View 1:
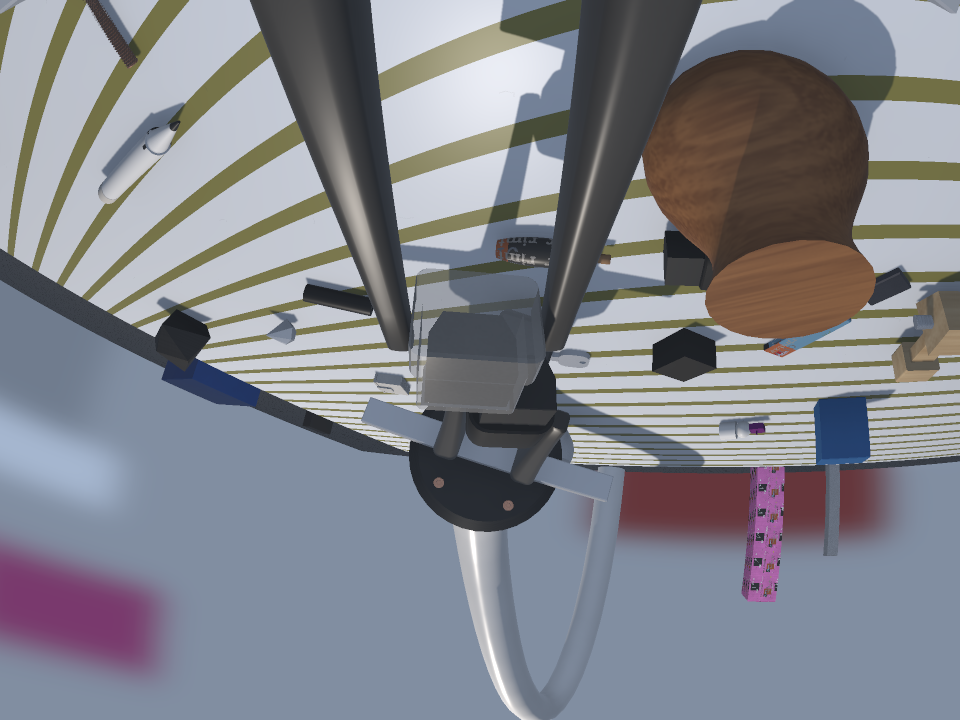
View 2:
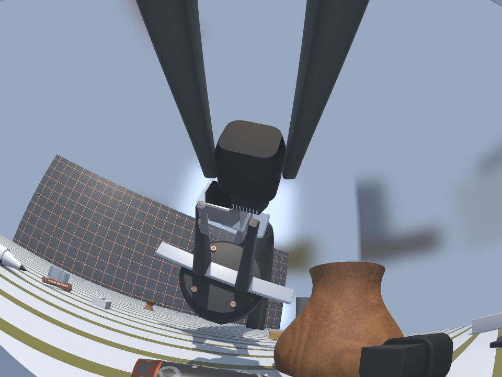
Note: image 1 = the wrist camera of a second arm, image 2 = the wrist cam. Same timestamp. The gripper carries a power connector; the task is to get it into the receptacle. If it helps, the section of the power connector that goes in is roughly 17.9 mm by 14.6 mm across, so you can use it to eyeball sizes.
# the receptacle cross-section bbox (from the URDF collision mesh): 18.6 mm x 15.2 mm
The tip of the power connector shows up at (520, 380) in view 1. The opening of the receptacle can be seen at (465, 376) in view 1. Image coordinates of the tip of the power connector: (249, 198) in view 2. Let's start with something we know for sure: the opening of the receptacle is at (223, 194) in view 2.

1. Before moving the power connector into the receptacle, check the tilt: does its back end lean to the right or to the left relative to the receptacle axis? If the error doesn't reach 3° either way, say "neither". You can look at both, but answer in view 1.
neither
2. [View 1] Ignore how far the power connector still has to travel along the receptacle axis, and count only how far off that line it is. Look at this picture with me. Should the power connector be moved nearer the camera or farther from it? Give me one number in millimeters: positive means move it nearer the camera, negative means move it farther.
+5 mm
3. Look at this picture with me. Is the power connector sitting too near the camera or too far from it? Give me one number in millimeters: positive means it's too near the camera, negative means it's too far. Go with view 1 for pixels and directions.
-5 mm
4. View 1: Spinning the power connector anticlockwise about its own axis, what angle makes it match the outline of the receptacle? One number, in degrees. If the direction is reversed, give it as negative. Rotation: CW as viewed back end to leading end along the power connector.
-0.7
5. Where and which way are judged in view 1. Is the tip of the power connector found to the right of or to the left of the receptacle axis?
Right
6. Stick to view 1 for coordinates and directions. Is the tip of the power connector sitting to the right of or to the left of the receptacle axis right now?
Right
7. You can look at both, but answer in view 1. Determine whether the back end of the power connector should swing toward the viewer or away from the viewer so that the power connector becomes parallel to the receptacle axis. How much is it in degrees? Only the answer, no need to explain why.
9.7° toward
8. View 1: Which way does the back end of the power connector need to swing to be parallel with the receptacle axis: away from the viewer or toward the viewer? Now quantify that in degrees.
9.7° toward
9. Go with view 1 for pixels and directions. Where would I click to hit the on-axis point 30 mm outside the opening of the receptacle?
(455, 429)
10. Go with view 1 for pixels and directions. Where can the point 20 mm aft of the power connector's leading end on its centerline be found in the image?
(509, 406)
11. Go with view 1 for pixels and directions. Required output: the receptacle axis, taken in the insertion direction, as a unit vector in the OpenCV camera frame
[0.12, -0.54, -0.83]
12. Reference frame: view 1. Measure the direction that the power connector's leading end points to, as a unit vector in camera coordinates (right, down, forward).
[0.07, -0.40, -0.91]
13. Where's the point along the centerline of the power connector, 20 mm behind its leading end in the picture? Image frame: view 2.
(250, 170)
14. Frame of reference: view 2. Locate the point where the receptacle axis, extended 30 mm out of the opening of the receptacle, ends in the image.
(218, 142)
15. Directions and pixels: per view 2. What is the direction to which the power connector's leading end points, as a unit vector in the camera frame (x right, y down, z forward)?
[0.00, 0.58, 0.82]
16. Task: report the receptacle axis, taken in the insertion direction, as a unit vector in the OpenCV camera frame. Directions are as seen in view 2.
[-0.01, 0.71, 0.71]
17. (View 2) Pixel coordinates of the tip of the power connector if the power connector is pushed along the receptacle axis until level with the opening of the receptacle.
(249, 203)
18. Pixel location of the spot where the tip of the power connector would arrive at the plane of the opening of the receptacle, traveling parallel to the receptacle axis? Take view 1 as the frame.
(523, 373)
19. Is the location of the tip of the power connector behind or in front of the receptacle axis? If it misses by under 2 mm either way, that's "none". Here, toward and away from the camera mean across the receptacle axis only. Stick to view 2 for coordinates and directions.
In front
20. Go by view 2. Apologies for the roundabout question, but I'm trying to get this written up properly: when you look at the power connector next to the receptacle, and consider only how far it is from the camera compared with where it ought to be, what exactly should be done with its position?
Move it farther from the camera
